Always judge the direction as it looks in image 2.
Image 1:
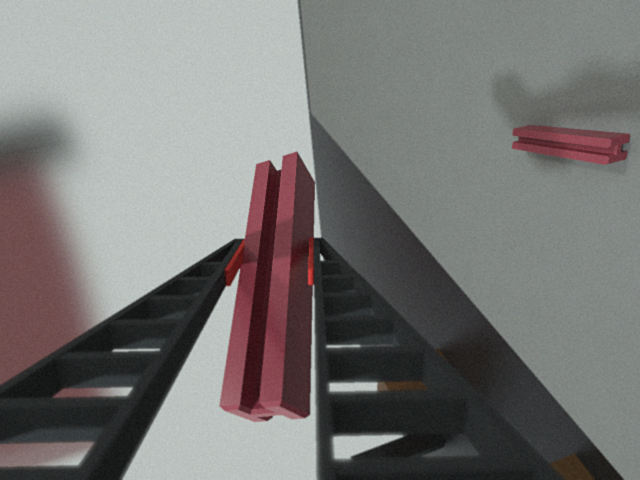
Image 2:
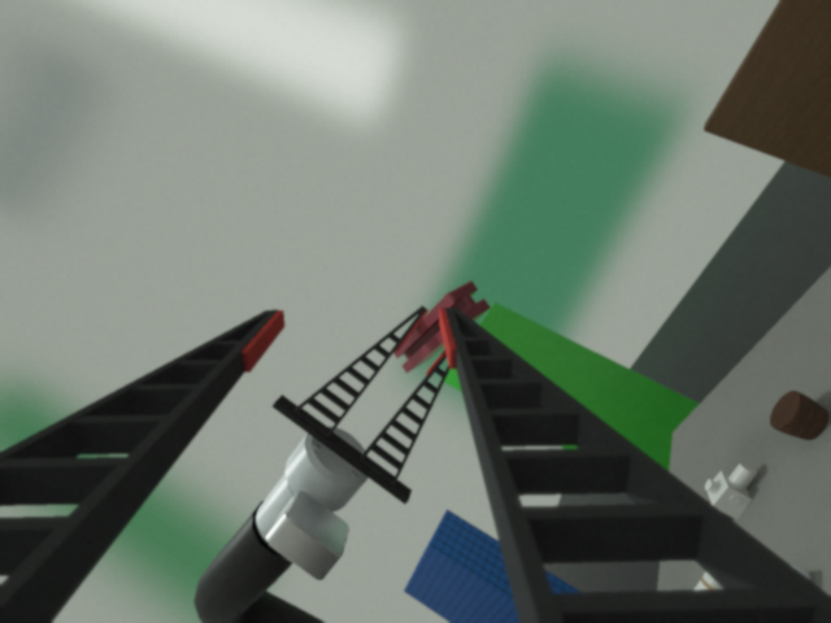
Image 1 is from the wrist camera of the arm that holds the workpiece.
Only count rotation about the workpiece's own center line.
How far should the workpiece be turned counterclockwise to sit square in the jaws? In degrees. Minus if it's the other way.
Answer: 22
